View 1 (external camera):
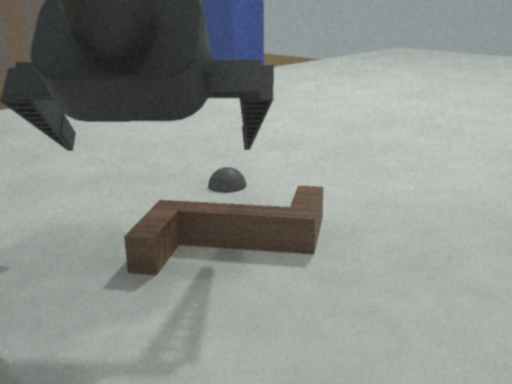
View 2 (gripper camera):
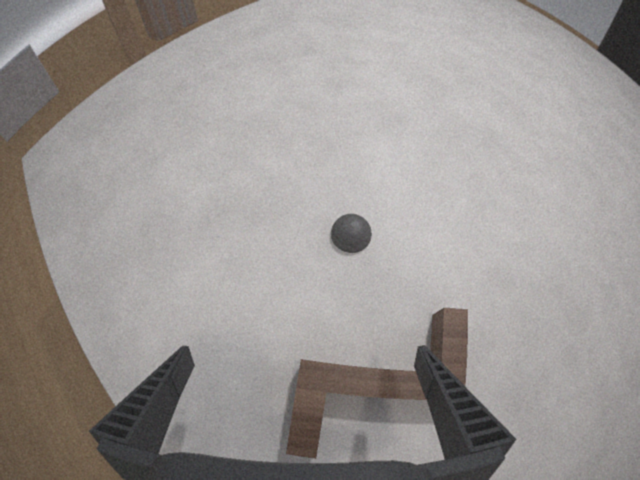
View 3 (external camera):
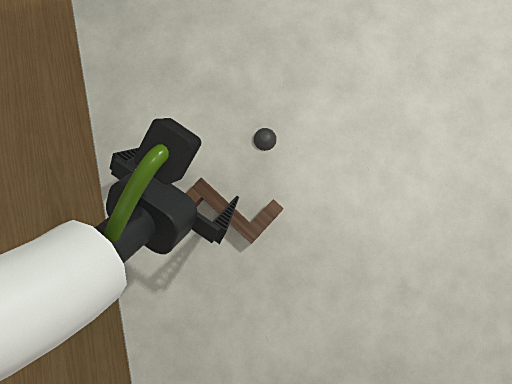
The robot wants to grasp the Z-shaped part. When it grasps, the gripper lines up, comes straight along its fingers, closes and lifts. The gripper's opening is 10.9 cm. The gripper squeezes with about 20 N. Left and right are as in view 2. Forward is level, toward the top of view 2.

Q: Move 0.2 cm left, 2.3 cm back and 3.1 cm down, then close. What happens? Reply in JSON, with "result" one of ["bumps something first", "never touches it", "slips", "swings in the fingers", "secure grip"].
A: {"result": "never touches it"}

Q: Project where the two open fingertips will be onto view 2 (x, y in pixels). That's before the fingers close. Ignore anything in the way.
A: (208, 397) and (398, 399)

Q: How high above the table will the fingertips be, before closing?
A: 3.3 cm
